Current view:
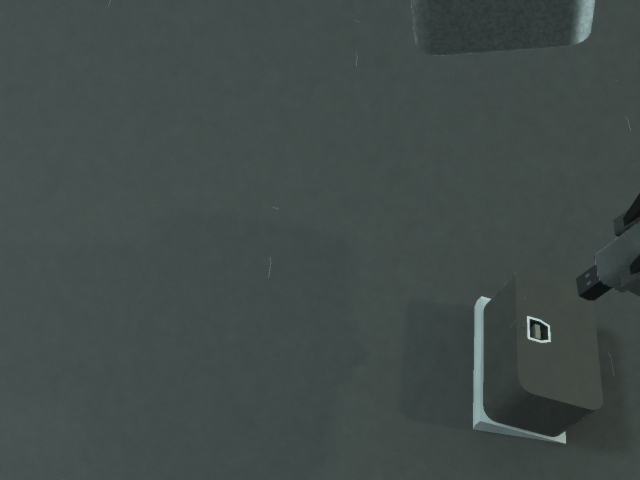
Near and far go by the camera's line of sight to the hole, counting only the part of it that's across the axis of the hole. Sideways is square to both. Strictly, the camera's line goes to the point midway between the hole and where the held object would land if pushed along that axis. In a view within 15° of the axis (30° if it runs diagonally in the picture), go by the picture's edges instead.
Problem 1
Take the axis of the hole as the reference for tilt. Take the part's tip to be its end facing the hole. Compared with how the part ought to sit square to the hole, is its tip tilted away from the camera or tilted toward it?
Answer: Toward it
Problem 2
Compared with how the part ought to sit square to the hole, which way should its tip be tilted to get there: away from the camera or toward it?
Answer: Away from the camera
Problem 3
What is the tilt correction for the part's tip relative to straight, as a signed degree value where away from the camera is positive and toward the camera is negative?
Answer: +11°
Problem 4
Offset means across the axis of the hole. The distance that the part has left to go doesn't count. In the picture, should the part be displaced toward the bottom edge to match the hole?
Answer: No
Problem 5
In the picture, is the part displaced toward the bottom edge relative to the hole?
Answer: Yes
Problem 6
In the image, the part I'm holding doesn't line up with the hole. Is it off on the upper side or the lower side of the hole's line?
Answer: lower
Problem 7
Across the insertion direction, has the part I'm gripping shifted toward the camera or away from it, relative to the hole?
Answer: It has shifted toward the camera.
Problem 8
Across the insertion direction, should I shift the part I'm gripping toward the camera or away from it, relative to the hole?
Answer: I should shift it away from the camera.
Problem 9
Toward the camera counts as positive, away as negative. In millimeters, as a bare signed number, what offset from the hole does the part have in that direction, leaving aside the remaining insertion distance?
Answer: 2.7
